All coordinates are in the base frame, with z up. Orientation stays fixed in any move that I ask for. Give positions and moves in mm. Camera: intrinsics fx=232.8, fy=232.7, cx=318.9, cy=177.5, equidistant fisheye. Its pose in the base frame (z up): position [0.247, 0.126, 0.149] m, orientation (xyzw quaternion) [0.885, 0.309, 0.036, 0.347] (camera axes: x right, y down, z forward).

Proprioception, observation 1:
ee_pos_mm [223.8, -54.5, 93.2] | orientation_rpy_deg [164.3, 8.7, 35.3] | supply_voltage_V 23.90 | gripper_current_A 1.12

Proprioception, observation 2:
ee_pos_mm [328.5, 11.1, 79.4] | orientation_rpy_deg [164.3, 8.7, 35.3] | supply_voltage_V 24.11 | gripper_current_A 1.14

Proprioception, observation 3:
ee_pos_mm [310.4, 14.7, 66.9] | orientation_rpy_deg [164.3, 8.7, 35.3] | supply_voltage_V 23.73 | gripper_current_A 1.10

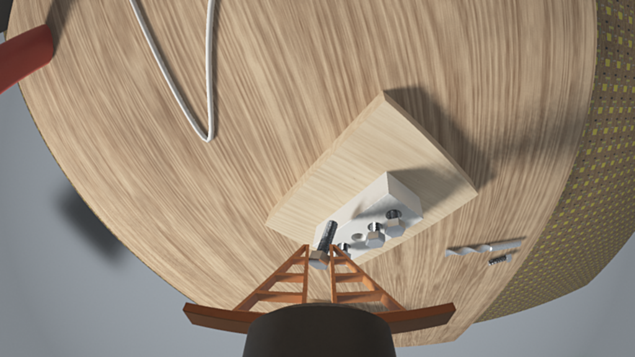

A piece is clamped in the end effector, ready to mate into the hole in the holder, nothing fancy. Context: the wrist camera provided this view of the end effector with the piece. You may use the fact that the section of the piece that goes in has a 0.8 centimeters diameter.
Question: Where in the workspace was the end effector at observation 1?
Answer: [223.8, -54.5, 93.2]
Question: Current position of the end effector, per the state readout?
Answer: [310.4, 14.7, 66.9]
